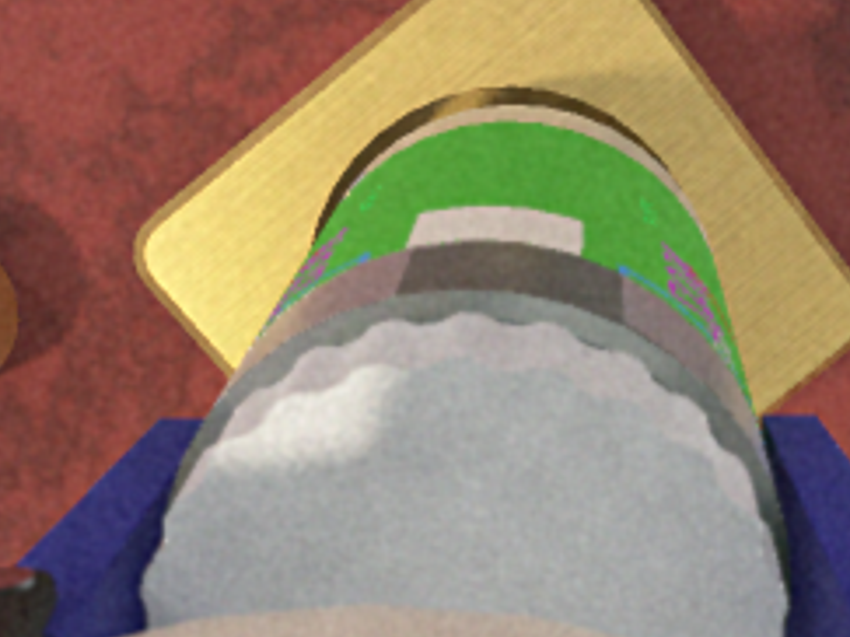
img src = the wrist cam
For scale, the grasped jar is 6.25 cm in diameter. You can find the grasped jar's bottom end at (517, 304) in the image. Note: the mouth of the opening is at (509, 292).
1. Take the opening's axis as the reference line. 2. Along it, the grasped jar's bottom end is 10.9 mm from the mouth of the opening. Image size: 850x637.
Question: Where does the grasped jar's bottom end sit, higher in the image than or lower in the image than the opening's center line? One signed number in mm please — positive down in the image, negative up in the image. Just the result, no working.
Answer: +0.6

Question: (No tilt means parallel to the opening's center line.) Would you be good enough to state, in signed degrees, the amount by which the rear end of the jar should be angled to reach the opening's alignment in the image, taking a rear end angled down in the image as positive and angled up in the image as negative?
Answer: -11°

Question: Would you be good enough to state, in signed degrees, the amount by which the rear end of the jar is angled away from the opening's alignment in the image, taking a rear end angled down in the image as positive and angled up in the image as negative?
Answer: +11°

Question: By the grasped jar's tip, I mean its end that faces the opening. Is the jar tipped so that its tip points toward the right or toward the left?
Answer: Its tip points toward the right.
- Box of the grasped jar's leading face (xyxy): [332, 117, 704, 474]
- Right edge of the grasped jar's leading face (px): (704, 310)
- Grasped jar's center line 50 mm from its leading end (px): (499, 424)
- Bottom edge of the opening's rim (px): (510, 487)
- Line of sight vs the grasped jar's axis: 18 degrees
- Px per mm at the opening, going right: 6.1
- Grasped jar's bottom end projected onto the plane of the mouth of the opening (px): (509, 296)
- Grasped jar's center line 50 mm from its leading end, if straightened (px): (563, 352)
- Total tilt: 14 degrees
